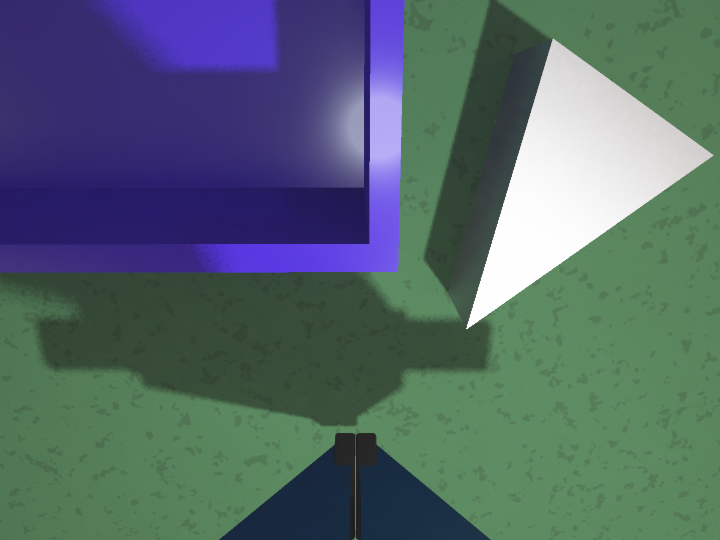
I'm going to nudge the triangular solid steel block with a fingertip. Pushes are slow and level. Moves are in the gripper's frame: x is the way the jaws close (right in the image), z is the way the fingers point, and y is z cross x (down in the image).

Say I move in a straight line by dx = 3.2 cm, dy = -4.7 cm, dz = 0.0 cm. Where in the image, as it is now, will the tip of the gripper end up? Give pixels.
(493, 281)

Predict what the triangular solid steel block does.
It slides along with almost no turn.

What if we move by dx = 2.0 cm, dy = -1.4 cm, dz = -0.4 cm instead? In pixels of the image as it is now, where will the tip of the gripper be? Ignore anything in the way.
(438, 414)

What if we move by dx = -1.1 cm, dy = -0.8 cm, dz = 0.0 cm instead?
(312, 426)

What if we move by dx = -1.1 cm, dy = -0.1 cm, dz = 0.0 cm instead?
(313, 450)

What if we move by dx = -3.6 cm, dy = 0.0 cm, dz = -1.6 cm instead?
(198, 498)

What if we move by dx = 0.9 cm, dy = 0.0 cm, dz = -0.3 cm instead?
(391, 462)
